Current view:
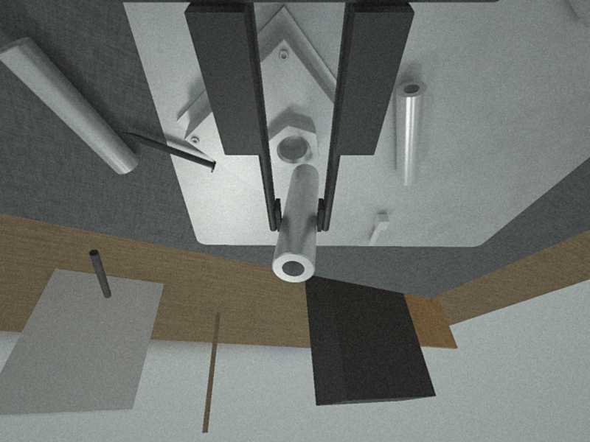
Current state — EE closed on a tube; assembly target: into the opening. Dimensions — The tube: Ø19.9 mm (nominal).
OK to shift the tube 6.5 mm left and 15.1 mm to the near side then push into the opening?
No. Tilt the tube's back end 7.3° right and 16.1° to the far side, pivoting on its leading end. Then make that move, and slide it straight in.
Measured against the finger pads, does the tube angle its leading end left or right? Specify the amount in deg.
4.6° right
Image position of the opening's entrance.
(293, 150)
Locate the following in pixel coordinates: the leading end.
(305, 176)
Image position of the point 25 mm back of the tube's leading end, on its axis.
(303, 194)
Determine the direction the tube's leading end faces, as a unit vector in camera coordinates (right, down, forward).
[0.08, -0.61, 0.79]
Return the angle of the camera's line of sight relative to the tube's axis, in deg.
28.1
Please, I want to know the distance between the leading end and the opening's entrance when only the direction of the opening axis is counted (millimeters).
11.7
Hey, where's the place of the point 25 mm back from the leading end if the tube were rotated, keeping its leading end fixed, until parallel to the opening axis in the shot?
(308, 202)
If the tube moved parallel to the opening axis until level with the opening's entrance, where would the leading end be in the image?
(304, 165)
